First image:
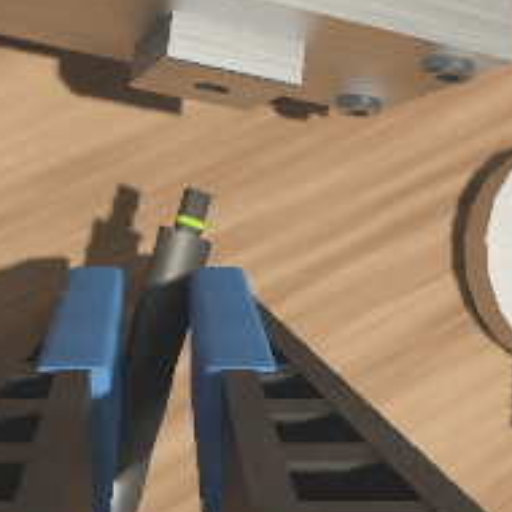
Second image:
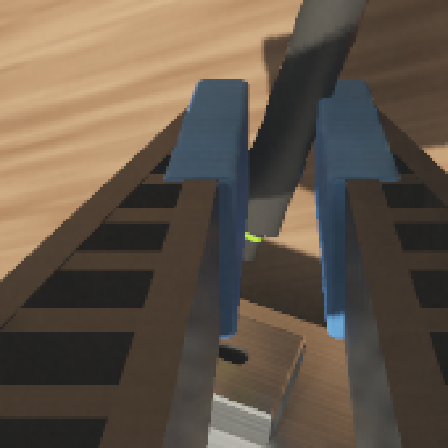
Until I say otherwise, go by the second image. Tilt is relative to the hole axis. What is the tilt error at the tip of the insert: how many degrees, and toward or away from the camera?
2.2° away from the camera
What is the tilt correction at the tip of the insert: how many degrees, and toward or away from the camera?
2.2° toward the camera
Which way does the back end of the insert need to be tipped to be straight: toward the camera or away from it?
The back end needs to be tipped away from the camera.
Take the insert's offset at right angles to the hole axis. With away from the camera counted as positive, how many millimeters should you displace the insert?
-6.7 mm
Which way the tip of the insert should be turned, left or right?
It should be turned to the right.
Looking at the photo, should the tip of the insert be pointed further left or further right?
It should be pointed further right.
